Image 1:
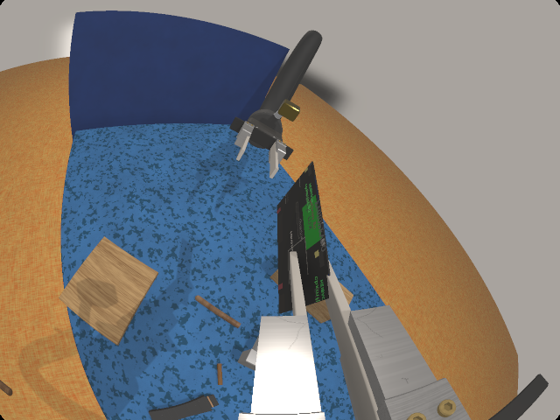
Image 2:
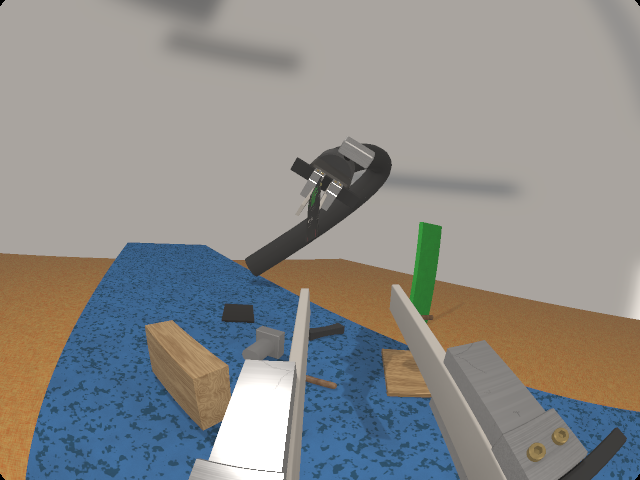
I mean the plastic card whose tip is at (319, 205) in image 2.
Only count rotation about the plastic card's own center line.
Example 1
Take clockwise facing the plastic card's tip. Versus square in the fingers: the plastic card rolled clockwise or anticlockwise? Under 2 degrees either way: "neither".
anticlockwise
